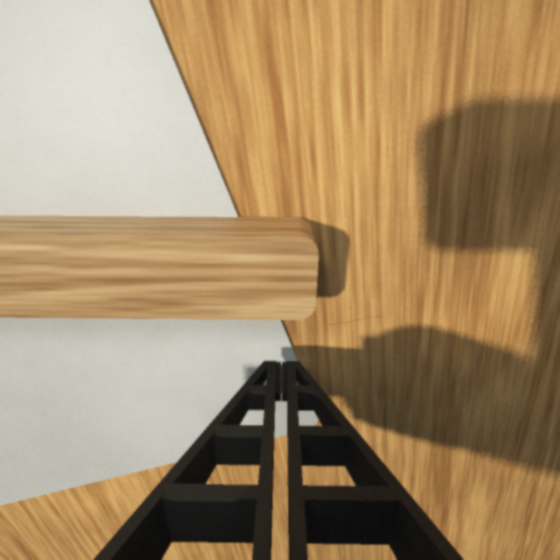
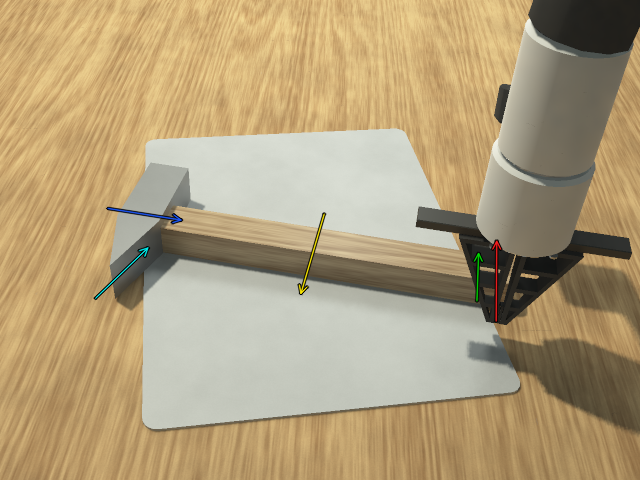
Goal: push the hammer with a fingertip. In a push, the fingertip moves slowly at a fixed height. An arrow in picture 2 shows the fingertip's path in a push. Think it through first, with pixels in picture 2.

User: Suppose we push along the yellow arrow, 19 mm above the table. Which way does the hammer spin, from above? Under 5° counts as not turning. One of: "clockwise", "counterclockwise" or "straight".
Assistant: Center of mass: [171, 222]
Path: [324, 213] to [300, 293]
Looking along the push, its line passes 108 mm left of the center of mass.
Pushing on the left turns it clockwise.
Answer: clockwise
